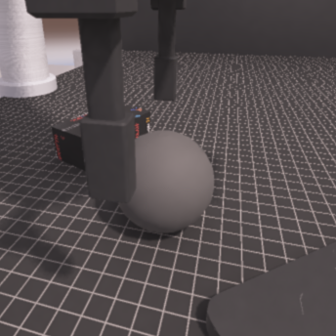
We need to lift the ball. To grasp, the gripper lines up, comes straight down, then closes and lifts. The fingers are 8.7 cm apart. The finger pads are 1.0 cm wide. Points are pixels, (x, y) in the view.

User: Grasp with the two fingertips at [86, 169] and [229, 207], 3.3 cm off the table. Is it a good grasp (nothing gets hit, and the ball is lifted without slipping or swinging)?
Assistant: Yes
